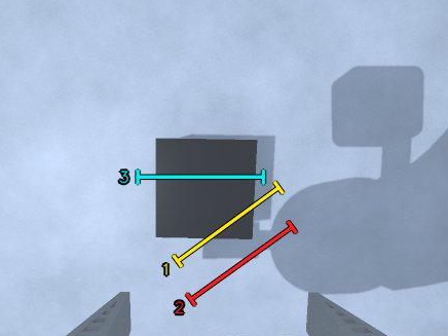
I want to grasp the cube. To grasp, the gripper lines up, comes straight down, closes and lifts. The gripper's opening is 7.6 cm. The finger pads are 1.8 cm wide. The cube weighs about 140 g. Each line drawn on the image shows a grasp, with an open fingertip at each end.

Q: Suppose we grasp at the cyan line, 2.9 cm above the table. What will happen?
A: It's held firmly, and lifts cleanly.
